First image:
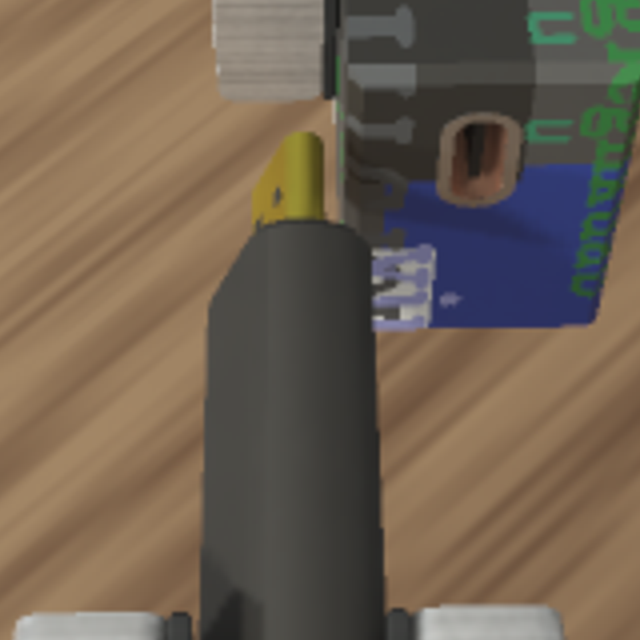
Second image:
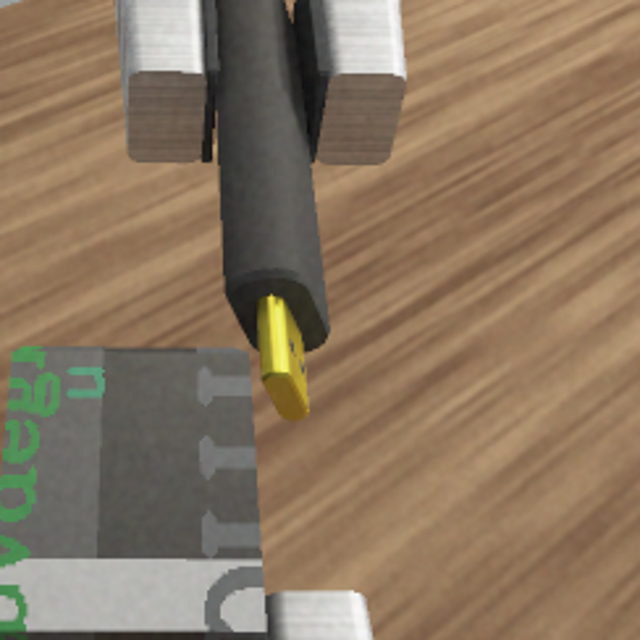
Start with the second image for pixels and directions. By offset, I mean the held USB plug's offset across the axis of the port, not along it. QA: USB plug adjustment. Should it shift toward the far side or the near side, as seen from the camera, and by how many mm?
Near side, 0.7 mm
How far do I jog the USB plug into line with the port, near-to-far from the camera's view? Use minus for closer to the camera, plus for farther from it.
-0.7 mm
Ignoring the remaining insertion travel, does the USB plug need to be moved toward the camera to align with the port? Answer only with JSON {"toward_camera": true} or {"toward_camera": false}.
{"toward_camera": true}
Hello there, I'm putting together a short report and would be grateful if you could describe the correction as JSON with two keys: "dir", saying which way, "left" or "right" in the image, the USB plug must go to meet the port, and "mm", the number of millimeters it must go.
{"dir": "left", "mm": 11.7}
